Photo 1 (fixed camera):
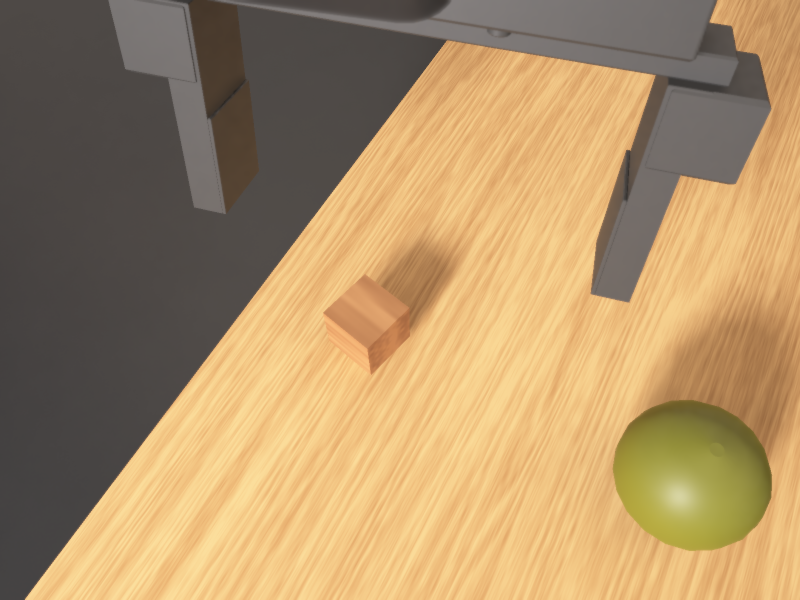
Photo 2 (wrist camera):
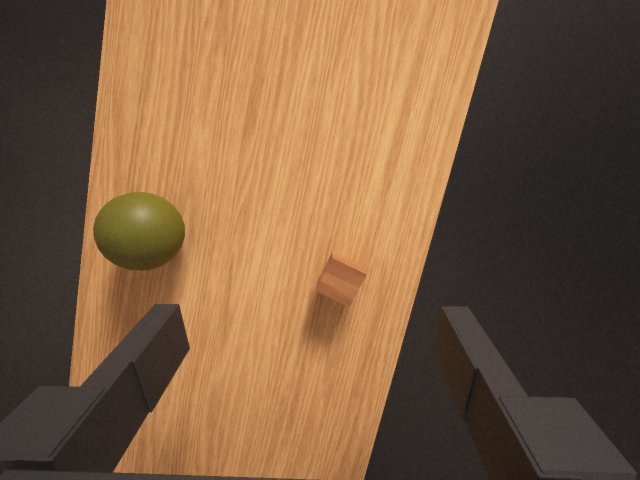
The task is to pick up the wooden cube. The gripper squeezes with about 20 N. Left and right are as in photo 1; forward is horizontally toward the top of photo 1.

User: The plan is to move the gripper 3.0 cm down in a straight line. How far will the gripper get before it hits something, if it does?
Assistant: All the way
